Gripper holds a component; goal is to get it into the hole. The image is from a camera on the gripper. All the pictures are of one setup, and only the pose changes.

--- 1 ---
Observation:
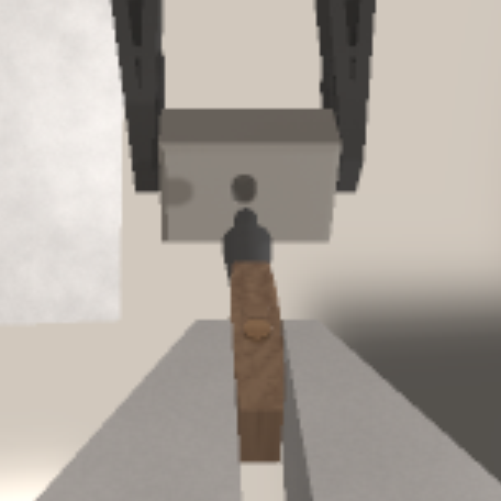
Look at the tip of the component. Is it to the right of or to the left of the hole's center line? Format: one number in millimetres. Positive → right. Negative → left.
0.0
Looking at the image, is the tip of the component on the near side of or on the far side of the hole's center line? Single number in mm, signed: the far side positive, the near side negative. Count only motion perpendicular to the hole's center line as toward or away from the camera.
0.0
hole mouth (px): (243, 189)

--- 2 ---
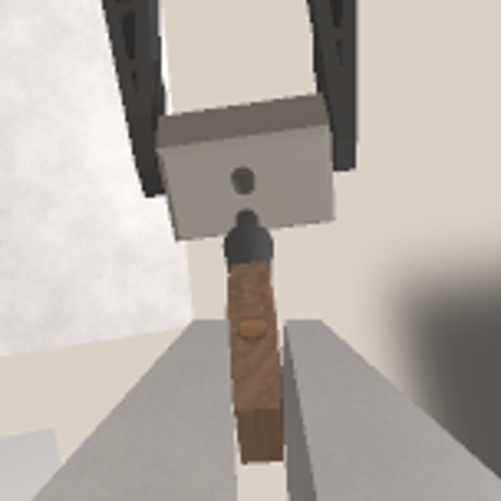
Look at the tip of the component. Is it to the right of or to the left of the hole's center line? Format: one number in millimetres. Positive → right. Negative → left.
0.3
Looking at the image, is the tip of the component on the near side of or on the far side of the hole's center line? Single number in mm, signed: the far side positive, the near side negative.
-2.1
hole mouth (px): (242, 181)

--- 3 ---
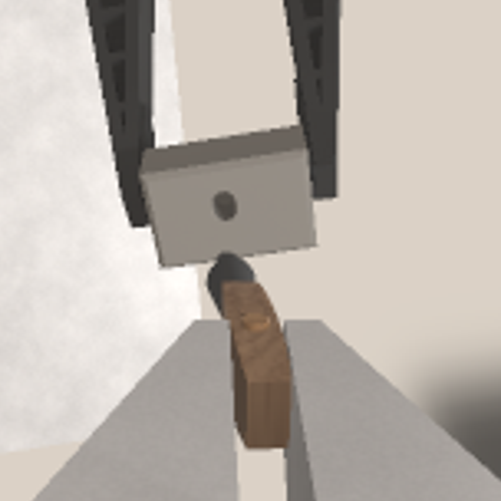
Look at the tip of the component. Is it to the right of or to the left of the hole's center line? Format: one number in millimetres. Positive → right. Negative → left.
0.4
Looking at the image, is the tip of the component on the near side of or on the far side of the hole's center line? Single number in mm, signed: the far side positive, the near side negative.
3.2
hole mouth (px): (224, 206)

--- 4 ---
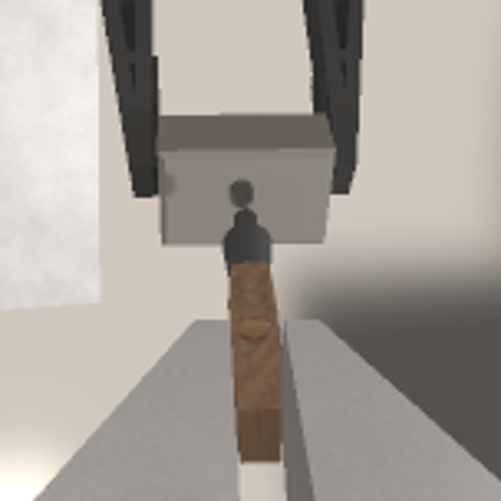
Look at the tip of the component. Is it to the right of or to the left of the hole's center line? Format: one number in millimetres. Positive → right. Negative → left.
0.3
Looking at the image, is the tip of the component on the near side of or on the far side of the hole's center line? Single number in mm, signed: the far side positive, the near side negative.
-3.0
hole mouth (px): (240, 194)

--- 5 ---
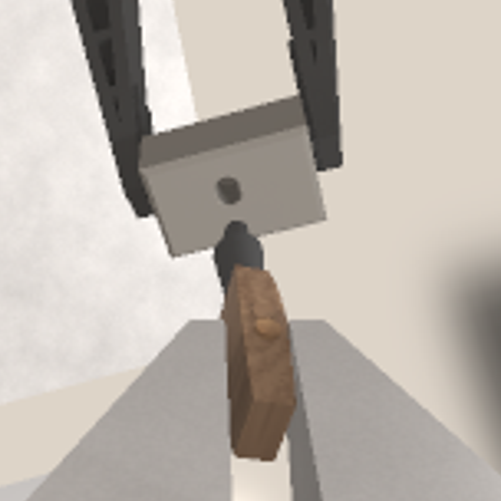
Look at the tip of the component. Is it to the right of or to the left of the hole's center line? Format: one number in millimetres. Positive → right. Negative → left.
0.7
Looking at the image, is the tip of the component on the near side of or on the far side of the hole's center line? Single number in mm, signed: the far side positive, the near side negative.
-1.4
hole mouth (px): (228, 192)
